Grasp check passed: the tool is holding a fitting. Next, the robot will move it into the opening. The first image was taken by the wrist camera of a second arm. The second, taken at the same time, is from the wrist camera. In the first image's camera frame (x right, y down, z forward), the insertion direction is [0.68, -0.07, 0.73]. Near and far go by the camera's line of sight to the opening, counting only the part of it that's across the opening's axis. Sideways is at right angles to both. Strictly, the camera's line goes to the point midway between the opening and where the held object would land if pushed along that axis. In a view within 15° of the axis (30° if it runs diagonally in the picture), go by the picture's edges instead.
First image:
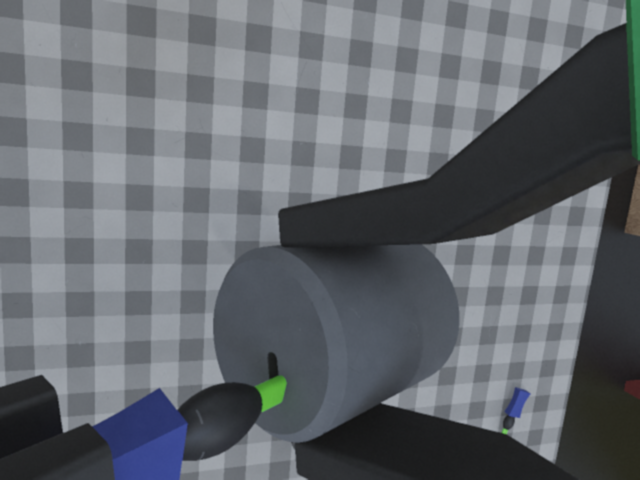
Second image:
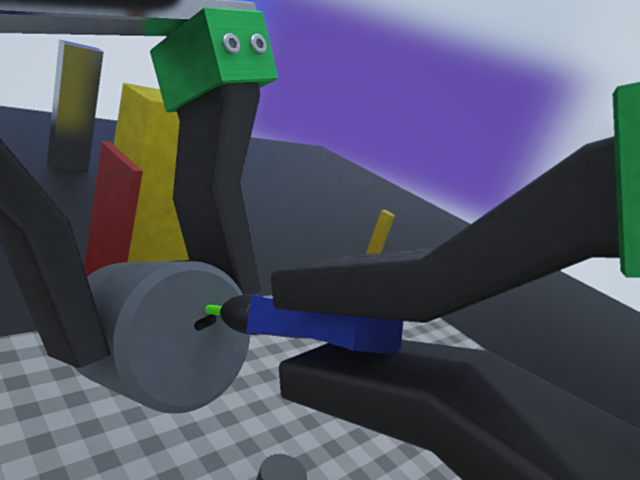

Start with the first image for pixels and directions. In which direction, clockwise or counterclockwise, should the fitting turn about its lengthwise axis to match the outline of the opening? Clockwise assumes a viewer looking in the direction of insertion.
counterclockwise
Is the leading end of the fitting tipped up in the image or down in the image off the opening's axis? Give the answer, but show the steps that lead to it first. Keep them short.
Leading end at (280, 388)
20 mm back along its center line: (162, 444)
If it were straight, that would be at (164, 434)
The difference has a component of 9.0 px down in the image
At about 8.09 px/mm, that's 9.0 / 8.09 = 1.1 mm
Its rear end leans asin(1.1 / 20) = 3° that way, so its leading end points up in the image
Answer: up
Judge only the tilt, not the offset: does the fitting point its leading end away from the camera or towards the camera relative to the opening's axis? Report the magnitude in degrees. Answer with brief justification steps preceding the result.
Leading end at (280, 388)
20 mm back along its center line: (162, 444)
If it were straight, that would be at (164, 434)
The difference has a component of 5.1 px away from the camera
At about 3.6 px/mm, that's 5.1 / 3.6 = 1.4 mm
Its rear end leans asin(1.4 / 20) = 4° that way, so its leading end points towards the camera
Answer: towards, 4°
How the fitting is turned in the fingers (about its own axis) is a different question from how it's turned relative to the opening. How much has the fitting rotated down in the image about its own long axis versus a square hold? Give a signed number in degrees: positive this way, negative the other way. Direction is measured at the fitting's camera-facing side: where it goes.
+18
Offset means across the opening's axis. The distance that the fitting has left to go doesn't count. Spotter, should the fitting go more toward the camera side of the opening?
No
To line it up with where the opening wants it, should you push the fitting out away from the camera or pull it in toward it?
Push out
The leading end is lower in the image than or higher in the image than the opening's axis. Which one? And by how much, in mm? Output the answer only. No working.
lower, 3.2 mm
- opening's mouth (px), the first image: (273, 369)
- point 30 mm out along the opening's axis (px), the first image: (78, 438)
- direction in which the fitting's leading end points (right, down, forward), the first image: [0.71, -0.15, 0.69]
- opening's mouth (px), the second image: (205, 322)
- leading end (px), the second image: (214, 310)
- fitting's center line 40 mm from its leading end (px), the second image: (361, 328)
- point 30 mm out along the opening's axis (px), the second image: (295, 336)
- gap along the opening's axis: 0.3 mm
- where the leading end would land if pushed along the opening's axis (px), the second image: (213, 309)
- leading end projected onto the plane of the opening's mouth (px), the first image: (282, 388)
